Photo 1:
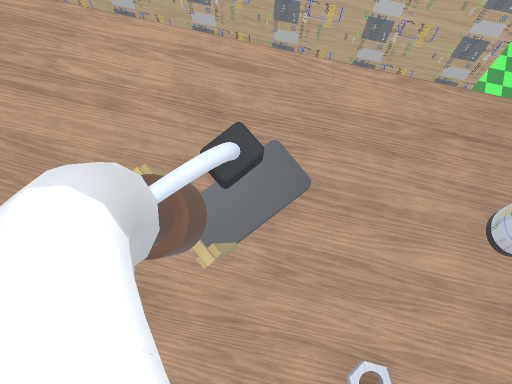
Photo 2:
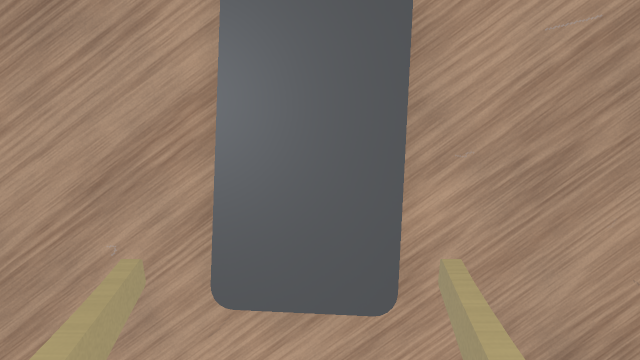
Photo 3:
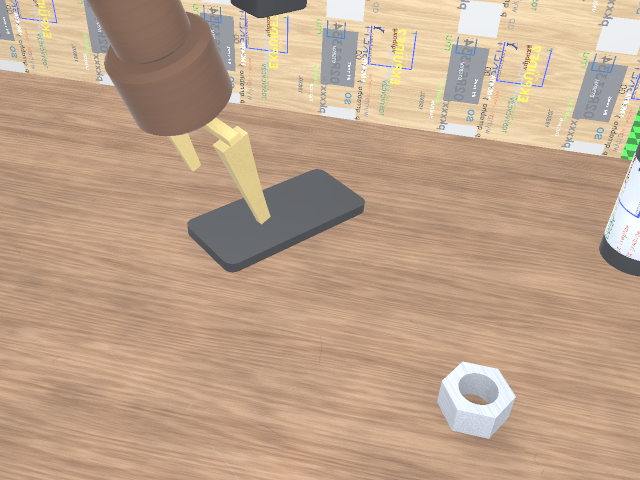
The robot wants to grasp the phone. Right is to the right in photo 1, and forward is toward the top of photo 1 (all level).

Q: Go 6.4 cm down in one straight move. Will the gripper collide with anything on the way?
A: Yes.
